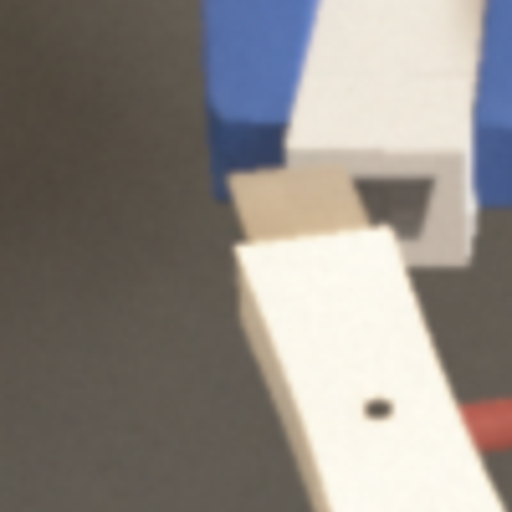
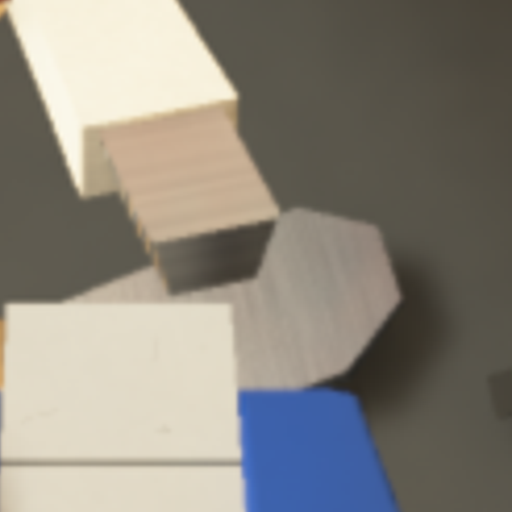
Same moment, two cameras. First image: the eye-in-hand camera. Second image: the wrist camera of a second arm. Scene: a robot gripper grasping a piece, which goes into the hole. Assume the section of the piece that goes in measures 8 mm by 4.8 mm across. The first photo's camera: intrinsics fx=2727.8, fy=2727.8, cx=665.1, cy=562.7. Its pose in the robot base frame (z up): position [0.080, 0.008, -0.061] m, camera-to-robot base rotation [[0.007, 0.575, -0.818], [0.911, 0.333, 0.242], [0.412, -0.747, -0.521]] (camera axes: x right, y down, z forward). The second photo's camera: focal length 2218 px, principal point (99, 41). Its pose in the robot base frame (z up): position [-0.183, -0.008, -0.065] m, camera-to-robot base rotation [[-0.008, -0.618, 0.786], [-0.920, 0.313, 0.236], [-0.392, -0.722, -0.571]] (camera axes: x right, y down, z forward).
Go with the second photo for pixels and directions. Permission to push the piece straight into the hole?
Not yet. Swing the piece's rear end 17° to the right, pivoting on its leading end. Shift the piece 6 mm to the left and 3 mm further from the camera. Then slide it straight in.
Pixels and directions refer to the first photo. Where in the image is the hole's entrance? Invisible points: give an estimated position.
(378, 208)
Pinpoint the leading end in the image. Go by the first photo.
(287, 198)
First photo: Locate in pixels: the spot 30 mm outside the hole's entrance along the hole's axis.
(336, 441)
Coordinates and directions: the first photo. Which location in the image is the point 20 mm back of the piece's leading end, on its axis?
(343, 348)
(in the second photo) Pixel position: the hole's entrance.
(118, 362)
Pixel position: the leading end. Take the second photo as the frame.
(215, 259)
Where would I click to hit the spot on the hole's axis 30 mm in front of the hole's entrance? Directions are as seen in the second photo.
(115, 48)
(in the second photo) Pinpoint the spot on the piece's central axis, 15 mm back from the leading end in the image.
(138, 107)
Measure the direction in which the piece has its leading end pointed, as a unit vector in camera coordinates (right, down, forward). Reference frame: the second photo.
[0.29, 0.57, -0.77]
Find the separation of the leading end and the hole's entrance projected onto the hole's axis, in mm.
5
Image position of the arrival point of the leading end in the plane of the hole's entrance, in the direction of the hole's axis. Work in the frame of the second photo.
(219, 320)
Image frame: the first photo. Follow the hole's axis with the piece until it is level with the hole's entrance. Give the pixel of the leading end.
(295, 163)
